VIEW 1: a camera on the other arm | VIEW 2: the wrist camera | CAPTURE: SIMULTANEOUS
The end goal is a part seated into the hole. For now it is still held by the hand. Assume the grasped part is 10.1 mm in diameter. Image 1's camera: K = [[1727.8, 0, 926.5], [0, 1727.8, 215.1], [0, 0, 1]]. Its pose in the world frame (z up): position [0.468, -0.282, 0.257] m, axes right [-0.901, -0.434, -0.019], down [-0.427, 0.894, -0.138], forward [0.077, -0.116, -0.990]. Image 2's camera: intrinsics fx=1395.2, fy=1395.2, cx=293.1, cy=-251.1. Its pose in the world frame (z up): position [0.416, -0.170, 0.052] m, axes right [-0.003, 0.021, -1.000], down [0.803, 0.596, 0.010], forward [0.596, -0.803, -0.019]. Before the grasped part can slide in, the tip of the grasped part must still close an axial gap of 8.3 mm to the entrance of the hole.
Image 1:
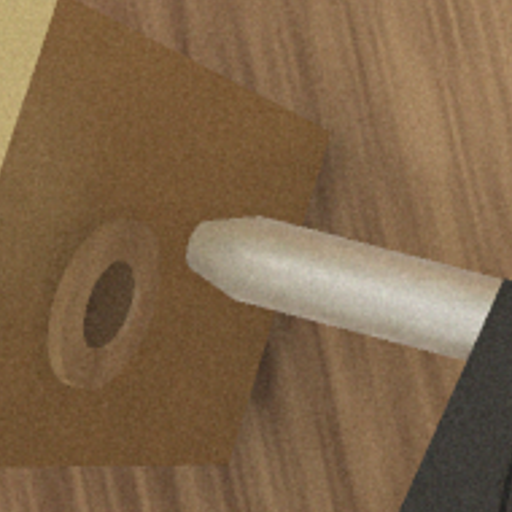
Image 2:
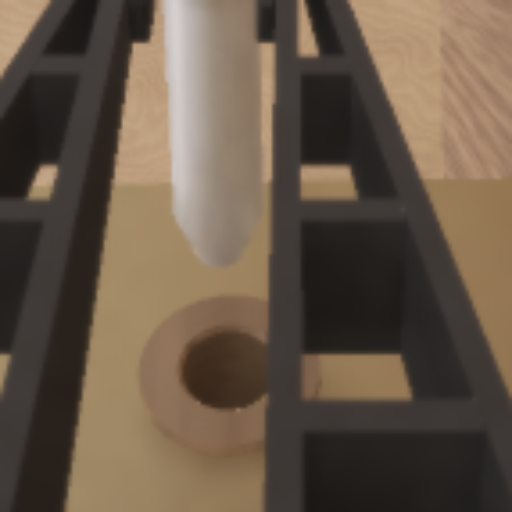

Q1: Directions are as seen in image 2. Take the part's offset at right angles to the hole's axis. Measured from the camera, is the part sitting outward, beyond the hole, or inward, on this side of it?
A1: Outward

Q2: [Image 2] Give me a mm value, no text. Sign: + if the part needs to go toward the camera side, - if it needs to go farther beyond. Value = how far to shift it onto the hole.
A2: 9.4

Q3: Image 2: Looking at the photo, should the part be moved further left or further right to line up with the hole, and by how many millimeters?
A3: Further right, 0.7 mm

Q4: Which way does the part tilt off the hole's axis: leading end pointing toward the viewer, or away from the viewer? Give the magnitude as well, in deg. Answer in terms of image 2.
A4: 0 deg
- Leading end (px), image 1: (199,245)
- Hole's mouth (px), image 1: (112,305)
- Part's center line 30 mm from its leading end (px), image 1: (443,309)
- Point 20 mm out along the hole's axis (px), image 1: (274,348)
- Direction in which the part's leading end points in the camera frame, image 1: [-0.97, -0.25, 0.06]
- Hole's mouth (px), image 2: (229,365)
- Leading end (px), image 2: (220,248)
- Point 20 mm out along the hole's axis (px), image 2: (225,231)
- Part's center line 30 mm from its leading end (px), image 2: (212,37)
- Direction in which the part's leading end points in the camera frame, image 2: [0.00, 0.90, 0.43]
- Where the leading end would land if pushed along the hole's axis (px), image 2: (221,300)
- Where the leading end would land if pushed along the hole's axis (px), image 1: (133,227)
